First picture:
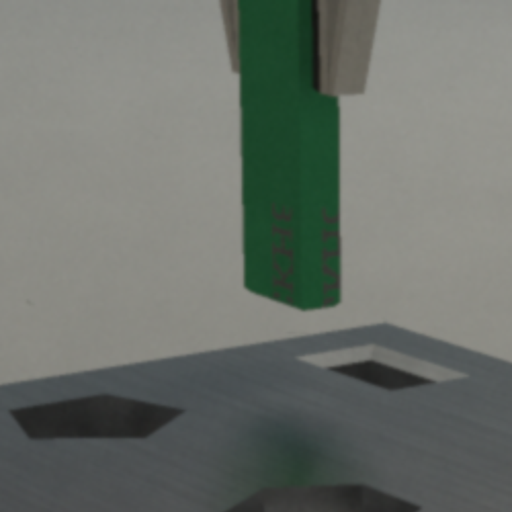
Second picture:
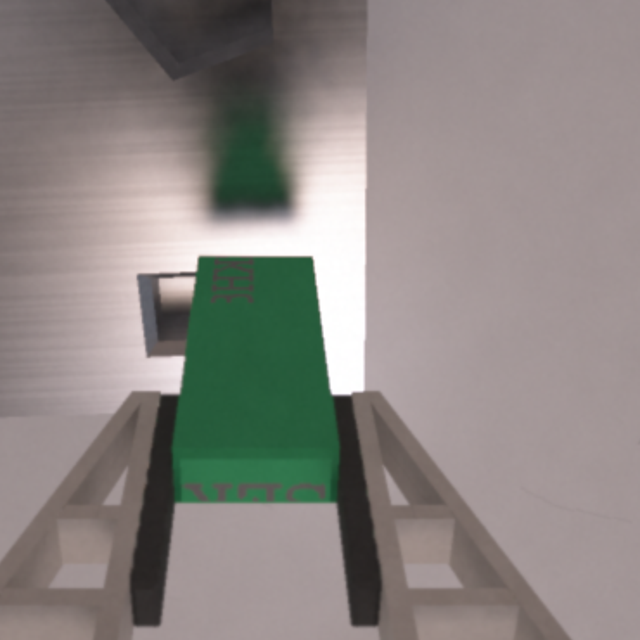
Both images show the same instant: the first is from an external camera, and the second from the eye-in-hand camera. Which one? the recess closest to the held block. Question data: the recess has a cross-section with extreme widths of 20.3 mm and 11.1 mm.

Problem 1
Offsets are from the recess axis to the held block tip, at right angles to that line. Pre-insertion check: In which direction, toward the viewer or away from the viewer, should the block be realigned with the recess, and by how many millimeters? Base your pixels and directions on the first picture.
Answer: Away from the viewer, 1.6 mm

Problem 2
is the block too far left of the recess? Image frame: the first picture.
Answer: yes

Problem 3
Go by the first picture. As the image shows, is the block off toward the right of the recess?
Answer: No

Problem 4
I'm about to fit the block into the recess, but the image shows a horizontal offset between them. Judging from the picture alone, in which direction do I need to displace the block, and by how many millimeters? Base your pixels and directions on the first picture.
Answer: Right, 13.1 mm.
